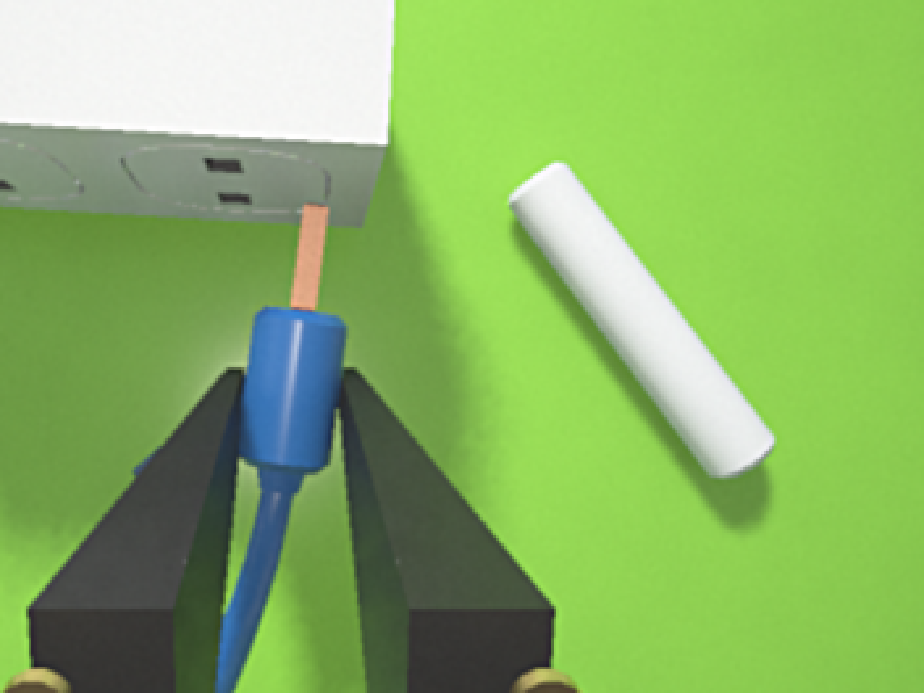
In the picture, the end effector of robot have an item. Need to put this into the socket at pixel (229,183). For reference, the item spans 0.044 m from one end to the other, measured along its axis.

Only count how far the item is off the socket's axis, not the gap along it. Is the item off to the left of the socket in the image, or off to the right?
It's off to the right.
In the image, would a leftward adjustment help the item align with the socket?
Yes
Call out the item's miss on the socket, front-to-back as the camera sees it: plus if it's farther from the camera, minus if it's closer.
+8 mm
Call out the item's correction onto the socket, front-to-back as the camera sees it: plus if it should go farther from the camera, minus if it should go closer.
-8 mm
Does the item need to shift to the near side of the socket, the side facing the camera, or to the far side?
near
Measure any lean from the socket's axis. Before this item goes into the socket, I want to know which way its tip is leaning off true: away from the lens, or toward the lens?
Toward the lens
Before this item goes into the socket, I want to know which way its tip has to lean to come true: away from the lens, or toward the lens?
Away from the lens
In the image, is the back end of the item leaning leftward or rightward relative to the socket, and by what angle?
Leftward, 4°
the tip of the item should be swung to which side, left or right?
left
